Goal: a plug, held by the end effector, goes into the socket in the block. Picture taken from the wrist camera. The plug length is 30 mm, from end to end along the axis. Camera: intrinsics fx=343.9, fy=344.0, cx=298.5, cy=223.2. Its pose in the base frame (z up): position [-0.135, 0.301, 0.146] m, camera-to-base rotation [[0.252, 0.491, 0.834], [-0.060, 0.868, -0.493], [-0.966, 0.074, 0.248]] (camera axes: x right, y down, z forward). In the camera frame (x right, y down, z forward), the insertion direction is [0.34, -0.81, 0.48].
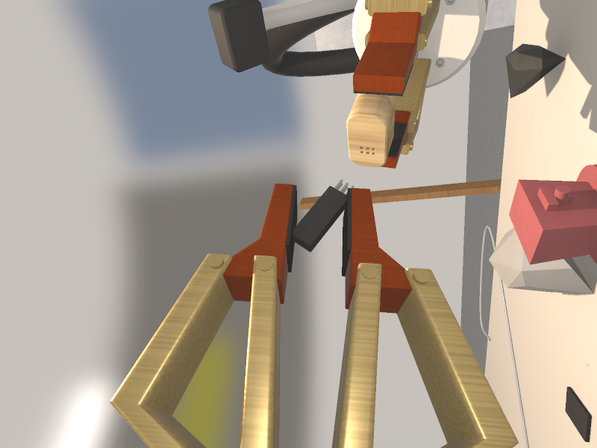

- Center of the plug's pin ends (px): (347, 185)
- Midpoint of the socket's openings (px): (367, 151)
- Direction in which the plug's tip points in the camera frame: [0.60, -0.72, 0.34]
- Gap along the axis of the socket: 24 mm
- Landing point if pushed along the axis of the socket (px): (363, 141)

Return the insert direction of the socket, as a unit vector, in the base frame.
[0.09, -0.96, -0.27]

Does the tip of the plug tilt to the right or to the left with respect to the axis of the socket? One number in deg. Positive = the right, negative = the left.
17

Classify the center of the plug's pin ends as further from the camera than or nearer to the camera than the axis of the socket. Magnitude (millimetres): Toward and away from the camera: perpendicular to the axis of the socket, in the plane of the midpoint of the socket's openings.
Nearer, 5 mm

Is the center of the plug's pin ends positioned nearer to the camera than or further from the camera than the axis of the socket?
Nearer

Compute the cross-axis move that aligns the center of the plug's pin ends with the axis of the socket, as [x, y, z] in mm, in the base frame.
[5.4, 0.9, -1.3]

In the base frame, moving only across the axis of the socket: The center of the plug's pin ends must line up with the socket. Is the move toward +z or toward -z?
-z

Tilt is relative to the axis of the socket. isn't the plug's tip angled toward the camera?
yes

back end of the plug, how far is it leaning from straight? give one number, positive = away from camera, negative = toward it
+6°

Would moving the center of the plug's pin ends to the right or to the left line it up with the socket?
Right

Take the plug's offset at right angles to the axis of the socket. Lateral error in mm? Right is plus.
-3 mm

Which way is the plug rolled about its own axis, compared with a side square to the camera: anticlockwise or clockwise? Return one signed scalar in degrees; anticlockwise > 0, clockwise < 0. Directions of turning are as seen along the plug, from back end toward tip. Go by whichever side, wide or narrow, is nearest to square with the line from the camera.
18
